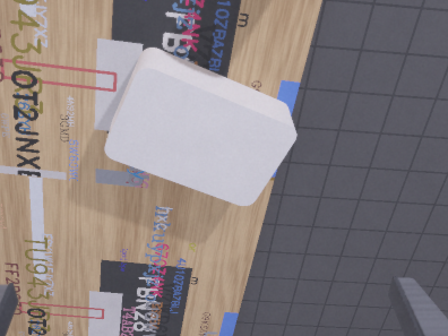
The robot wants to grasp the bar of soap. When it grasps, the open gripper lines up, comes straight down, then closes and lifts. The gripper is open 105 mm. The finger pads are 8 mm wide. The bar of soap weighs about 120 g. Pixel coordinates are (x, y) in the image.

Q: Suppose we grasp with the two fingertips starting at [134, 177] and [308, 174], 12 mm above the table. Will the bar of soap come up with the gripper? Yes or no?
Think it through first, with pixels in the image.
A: Way in: clear.
The fingers overlap it by 16 mm from their tips.
They meet a corner or a slope.
That's too steep for friction to hold.
Answer: No
